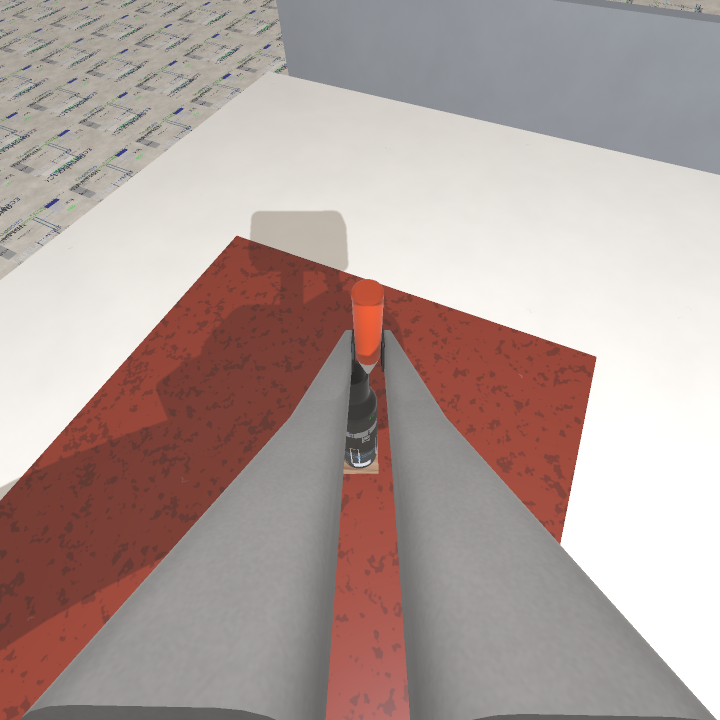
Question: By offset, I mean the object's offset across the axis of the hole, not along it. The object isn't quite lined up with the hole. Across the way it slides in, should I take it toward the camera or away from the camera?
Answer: away
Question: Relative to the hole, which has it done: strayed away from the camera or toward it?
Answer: toward
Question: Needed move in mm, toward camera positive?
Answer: -6.6 mm
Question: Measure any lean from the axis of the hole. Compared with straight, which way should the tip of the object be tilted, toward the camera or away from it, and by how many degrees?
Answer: Toward the camera, 9°
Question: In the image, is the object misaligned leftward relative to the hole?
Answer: No
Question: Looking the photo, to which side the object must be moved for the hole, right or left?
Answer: Left
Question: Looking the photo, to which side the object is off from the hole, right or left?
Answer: Right
